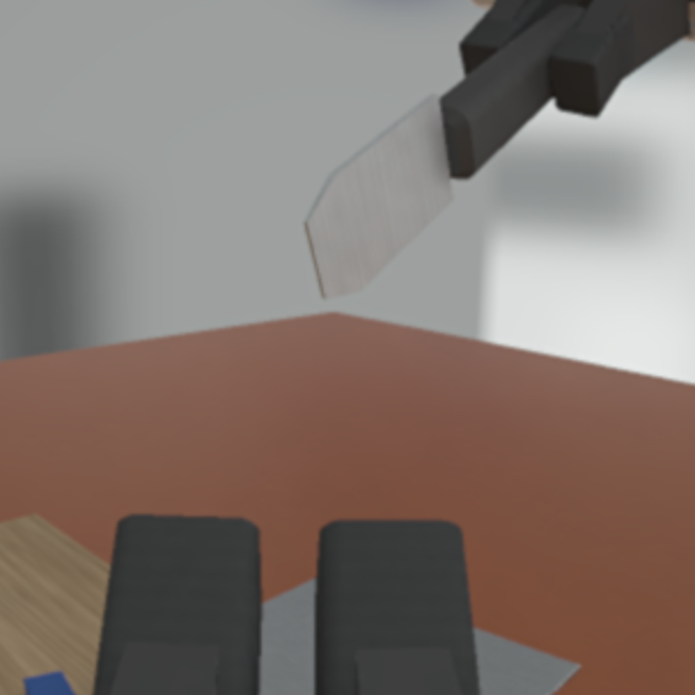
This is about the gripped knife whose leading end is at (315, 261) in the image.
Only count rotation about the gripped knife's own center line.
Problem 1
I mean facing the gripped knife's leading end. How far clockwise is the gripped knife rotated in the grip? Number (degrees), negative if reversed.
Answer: -3.1
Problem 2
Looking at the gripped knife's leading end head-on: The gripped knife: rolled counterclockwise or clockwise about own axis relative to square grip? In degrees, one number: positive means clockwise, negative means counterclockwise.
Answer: -3.1
